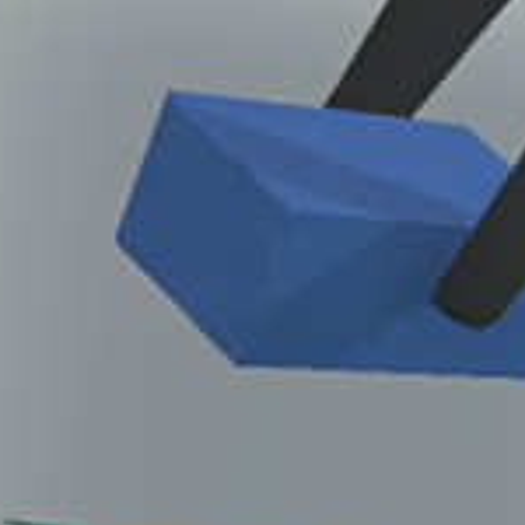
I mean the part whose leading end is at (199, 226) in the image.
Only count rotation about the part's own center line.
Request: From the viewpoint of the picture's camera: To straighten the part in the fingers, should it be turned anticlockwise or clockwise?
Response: Anticlockwise
